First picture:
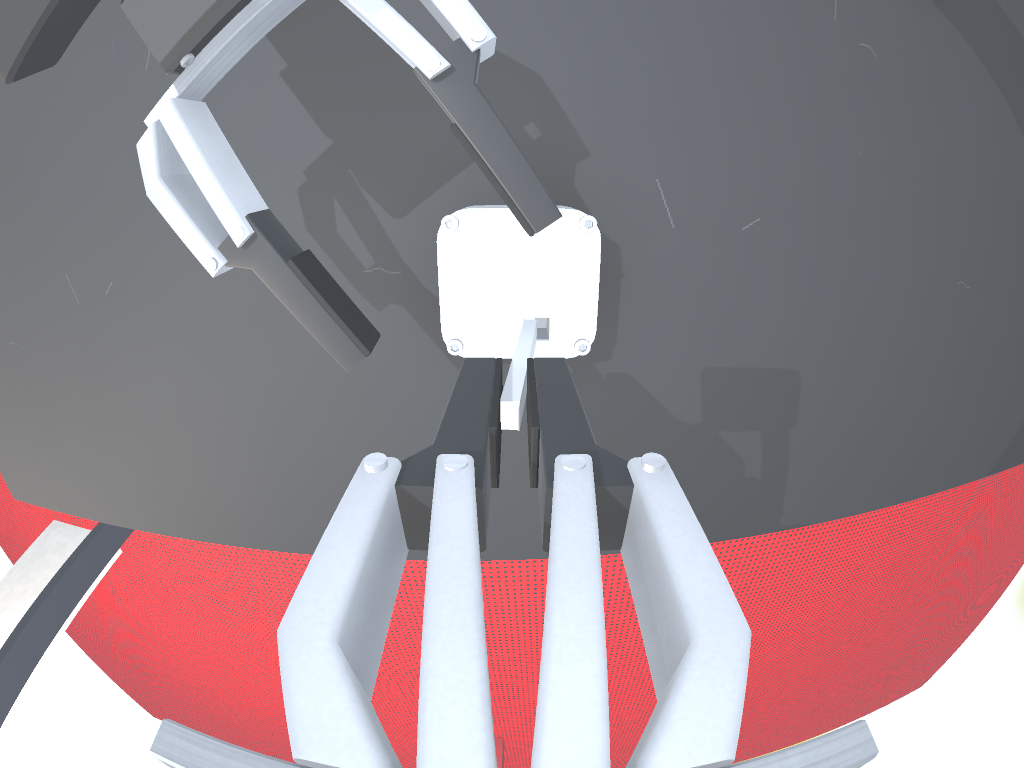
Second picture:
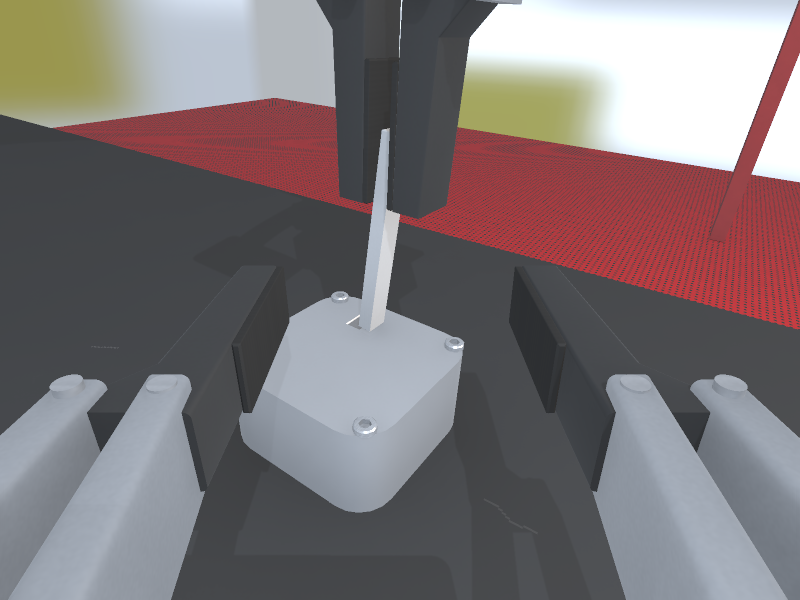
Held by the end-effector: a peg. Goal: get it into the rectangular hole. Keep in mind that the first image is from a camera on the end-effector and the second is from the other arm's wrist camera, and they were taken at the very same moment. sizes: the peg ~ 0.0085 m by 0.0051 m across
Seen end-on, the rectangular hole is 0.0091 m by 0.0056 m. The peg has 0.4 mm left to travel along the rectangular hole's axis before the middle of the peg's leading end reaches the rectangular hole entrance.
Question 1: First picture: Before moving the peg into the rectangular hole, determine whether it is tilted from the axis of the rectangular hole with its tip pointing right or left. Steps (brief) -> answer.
Tip at [530, 329]
50 mm back along its center line: [517, 382]
If it were straight, that would be at [535, 381]
The difference has a component of 18.0 px left
At about 3.35 px/mm, that's 18.0 / 3.35 = 5.4 mm
Its back end leans asin(5.4 / 50) = 6° that way, so its tip points right
Final answer: right
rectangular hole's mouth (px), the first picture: [542, 329]
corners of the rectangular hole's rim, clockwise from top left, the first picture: [535, 318], [549, 318], [549, 339], [535, 339]
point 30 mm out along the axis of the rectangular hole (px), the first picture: [547, 356]
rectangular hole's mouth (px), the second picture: [361, 320]
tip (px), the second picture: [371, 324]
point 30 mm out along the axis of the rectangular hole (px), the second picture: [361, 246]
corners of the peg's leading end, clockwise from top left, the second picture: [358, 326], [372, 316], [383, 322], [369, 332]
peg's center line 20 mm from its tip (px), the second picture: [377, 277]
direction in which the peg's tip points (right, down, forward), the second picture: [-0.14, 0.83, 0.54]
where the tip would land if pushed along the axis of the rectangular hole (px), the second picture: [371, 325]
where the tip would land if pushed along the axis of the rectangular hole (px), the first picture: [530, 329]
